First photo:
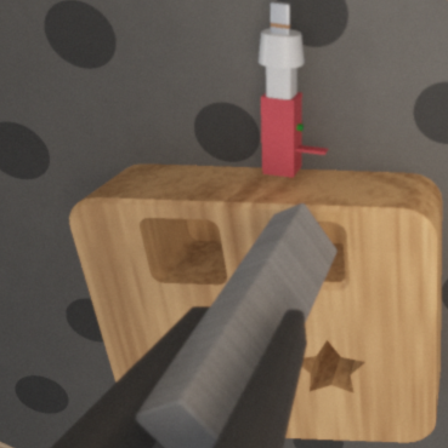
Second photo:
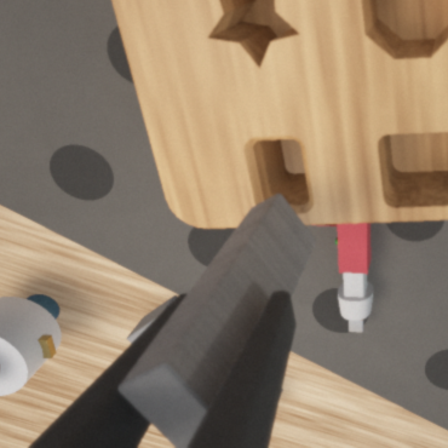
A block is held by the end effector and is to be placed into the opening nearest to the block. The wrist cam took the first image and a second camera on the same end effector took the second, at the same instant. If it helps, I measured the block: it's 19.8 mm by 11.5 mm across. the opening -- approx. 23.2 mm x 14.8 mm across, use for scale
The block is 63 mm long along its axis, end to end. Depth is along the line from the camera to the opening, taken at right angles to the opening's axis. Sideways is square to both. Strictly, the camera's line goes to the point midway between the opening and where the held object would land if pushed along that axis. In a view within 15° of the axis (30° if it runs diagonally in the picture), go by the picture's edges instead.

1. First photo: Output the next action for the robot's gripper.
Tilt the block's tail end 3° towards the camera, pivoting on its tip. Twist it 27° clockwise, as seen from its tail end. Shift the block 7.1 mm right and 11.4 mm away from the camera. Then push it straight in.
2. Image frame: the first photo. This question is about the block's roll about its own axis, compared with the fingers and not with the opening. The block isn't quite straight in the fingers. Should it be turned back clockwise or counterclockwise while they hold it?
It should be turned back clockwise, 27 degrees.
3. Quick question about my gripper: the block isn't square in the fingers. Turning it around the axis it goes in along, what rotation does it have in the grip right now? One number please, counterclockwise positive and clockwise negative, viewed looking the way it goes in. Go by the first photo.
27°
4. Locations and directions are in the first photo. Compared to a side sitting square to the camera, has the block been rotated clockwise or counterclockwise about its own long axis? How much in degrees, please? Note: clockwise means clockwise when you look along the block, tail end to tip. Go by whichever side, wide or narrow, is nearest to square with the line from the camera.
Clockwise, 34°
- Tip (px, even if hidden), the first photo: [305, 233]
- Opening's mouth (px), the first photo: [319, 257]
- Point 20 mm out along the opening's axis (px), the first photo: [298, 301]
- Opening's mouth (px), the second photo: [279, 176]
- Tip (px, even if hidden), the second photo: [284, 224]
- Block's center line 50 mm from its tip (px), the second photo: [206, 357]
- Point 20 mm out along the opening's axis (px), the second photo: [253, 213]
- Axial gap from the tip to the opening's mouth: 6.0 mm
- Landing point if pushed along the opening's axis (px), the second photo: [290, 213]
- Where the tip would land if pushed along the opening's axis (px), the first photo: [312, 221]
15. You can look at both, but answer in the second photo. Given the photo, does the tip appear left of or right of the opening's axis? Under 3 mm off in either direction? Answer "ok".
Right
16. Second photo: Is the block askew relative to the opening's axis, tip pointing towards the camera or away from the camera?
Away
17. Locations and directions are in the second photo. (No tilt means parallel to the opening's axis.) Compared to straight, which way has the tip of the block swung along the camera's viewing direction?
Away from the camera
